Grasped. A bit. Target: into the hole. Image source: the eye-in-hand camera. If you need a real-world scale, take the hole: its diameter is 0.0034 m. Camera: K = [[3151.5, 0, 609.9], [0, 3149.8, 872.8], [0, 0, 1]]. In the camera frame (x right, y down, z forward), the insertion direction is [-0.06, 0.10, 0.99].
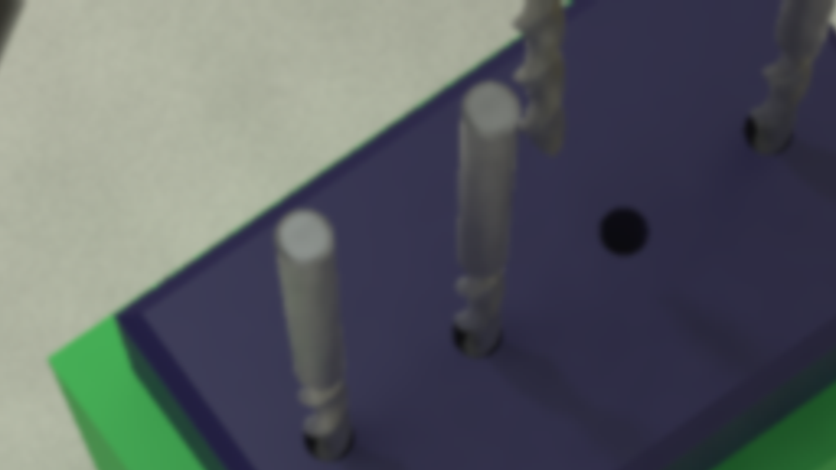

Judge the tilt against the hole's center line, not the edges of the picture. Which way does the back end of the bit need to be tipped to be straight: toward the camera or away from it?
The back end needs to be tipped toward the camera.
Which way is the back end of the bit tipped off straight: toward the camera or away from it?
The back end is tipped away from the camera.
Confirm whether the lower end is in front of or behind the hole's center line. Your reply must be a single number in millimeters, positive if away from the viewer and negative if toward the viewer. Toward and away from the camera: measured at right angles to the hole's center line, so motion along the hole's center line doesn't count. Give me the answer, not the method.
1
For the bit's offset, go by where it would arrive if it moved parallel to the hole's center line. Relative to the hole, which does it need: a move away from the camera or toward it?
toward
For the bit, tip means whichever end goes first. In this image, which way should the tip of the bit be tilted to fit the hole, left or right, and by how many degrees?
Left, 3 degrees
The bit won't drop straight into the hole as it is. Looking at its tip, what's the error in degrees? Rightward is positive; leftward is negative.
+3°
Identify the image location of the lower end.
[541, 137]
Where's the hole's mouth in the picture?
[623, 231]
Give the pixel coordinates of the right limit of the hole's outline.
[649, 235]
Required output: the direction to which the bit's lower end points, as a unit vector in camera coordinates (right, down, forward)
[-0.01, 0.14, 0.99]
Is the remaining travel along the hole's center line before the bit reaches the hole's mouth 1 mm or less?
no
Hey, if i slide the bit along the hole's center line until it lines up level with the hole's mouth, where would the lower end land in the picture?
[533, 204]
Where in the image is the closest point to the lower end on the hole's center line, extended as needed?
[637, 166]
